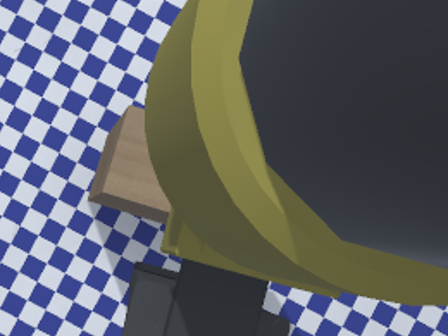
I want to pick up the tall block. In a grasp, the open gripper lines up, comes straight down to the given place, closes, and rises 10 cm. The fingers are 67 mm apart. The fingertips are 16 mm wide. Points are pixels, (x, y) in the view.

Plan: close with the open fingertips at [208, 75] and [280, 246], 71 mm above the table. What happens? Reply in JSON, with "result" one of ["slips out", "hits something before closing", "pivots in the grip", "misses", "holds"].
{"result": "slips out"}
